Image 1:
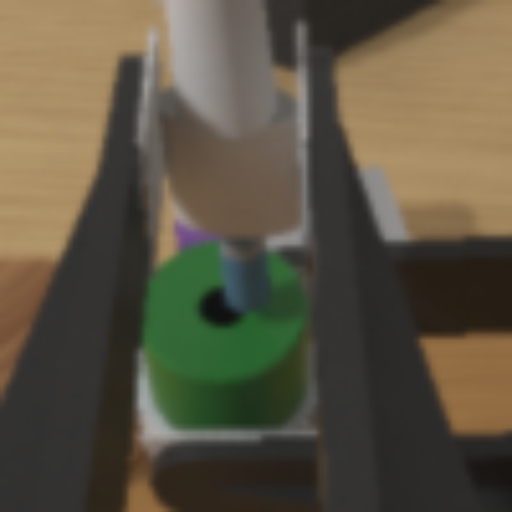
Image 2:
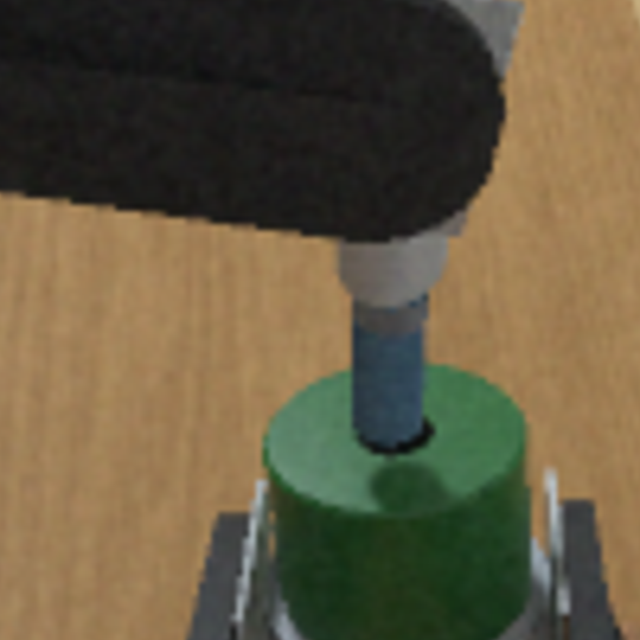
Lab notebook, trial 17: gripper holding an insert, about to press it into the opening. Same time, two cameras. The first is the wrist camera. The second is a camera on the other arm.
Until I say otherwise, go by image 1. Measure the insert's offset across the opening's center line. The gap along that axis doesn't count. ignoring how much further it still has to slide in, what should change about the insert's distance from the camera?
make it farther
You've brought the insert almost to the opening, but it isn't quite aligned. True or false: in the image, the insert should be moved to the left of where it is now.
True
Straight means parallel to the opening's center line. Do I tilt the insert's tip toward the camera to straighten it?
No.
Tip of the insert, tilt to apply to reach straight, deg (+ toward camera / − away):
-6°
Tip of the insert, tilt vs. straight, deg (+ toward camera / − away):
6°
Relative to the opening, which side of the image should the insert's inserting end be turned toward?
Left
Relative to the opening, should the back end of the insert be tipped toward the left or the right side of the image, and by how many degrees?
Toward the right side, 2 degrees
